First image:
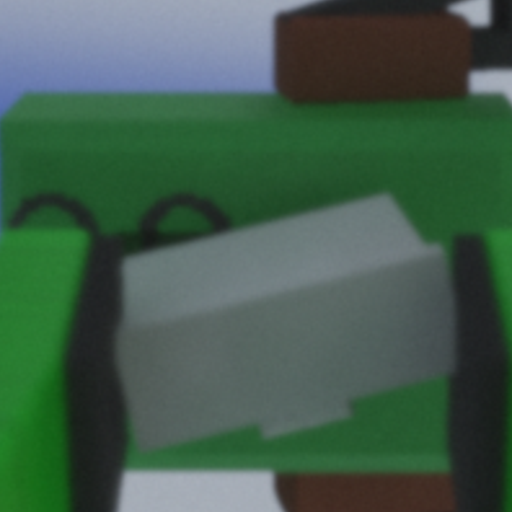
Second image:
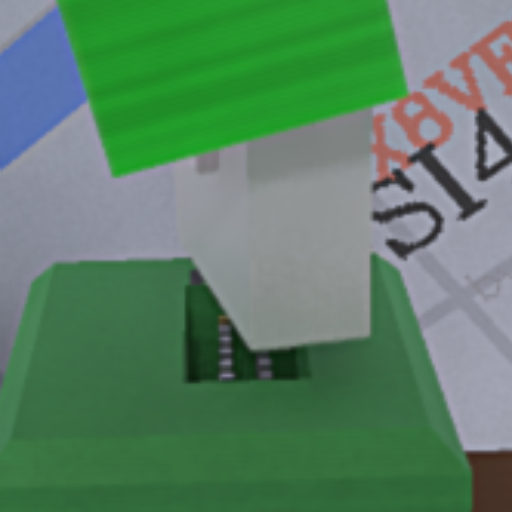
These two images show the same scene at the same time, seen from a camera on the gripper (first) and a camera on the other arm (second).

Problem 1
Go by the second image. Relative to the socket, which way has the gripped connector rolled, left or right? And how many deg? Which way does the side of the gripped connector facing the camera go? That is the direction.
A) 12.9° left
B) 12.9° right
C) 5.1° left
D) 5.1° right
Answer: B
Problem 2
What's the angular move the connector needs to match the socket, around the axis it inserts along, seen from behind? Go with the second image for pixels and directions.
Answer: 12.9 degrees clockwise
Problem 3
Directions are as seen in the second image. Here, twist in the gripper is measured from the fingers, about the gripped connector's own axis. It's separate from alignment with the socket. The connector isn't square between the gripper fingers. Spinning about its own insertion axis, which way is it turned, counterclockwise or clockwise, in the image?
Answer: counterclockwise
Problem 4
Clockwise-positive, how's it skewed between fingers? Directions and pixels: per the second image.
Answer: -12.9°
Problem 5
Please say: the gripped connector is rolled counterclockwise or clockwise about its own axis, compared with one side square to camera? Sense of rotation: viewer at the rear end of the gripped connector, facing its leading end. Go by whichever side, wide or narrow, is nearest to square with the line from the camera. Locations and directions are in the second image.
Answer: counterclockwise
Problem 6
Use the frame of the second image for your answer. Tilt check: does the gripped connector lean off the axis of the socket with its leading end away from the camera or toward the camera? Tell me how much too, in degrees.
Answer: 5.2° away
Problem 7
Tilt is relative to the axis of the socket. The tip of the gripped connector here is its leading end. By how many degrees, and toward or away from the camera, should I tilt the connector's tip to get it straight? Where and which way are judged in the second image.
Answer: 5.2 degrees, toward the camera.
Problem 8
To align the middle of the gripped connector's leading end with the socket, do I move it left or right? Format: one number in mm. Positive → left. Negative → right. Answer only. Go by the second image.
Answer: 1.6
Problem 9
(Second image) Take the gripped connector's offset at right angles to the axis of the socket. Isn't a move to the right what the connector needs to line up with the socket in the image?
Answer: No
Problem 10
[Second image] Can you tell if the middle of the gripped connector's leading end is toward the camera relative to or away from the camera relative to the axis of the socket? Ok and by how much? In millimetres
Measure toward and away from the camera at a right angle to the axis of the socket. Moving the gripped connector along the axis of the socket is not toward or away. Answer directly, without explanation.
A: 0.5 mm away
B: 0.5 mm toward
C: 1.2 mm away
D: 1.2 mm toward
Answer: D
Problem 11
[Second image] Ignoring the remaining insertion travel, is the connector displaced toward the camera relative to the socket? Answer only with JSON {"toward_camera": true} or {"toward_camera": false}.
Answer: {"toward_camera": true}
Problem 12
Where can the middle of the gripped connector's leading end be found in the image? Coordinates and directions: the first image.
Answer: (267, 272)
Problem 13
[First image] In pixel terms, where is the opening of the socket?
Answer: (251, 281)
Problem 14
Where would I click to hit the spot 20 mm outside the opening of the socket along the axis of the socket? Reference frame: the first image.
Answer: (245, 360)
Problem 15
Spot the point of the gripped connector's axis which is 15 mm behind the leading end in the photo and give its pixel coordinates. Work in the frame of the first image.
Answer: (284, 329)
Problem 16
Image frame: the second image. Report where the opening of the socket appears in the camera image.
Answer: (243, 328)
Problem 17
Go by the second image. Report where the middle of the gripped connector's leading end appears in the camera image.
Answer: (267, 286)
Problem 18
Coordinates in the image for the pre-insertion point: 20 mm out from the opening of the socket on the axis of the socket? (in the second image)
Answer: (236, 26)
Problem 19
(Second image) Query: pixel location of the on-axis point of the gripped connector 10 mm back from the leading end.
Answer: (264, 139)
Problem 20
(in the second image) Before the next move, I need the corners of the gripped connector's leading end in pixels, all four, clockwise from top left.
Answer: (177, 240), (280, 228), (369, 339), (250, 354)
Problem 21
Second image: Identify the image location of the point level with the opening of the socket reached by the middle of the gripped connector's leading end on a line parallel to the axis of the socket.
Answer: (268, 333)
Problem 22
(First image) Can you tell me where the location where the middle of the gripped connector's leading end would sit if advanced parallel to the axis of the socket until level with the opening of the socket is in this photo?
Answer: (267, 261)
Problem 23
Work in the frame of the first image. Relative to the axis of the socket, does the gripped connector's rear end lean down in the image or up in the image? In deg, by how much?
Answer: 0.1° up
